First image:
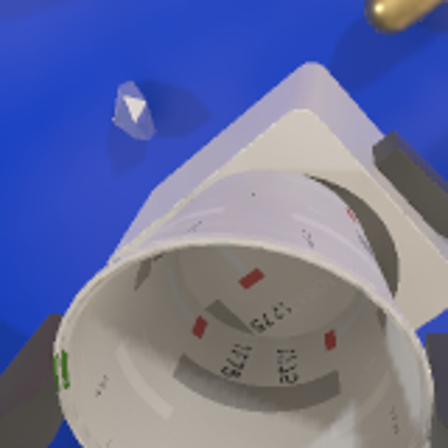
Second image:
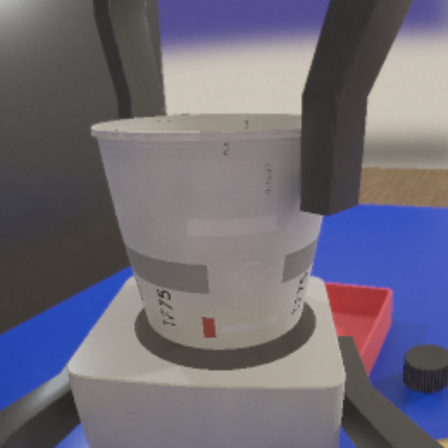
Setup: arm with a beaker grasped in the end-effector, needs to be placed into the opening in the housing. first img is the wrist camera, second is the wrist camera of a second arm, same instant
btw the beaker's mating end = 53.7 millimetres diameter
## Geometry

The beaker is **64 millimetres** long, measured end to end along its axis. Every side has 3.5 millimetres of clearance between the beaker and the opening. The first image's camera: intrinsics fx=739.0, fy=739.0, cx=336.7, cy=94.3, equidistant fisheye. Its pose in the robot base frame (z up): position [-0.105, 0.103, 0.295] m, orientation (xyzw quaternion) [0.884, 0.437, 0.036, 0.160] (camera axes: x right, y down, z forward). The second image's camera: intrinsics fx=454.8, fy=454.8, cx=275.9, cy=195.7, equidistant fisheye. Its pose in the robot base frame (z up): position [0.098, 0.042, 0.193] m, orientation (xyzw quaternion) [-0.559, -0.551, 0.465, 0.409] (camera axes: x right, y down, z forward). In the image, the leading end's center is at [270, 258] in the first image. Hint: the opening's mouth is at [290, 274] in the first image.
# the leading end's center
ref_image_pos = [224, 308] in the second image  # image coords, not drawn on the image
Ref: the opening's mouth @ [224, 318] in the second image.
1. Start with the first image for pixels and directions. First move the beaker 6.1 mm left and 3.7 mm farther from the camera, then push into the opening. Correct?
No. That move goes the wrong way. Move the beaker 6.1 mm right and 3.7 mm farther from the camera. Then slide it straight in.
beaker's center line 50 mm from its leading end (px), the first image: [247, 367]
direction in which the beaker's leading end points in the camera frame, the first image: [0.02, -0.27, 0.96]
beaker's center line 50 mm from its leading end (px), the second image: [219, 165]
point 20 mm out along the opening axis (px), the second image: [222, 263]
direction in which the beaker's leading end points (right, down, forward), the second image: [0.00, 0.97, 0.23]
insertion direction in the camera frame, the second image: [0.00, 0.97, 0.23]
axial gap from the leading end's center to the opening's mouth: 0.1 mm
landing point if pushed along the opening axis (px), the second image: [224, 308]
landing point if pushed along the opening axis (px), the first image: [270, 258]
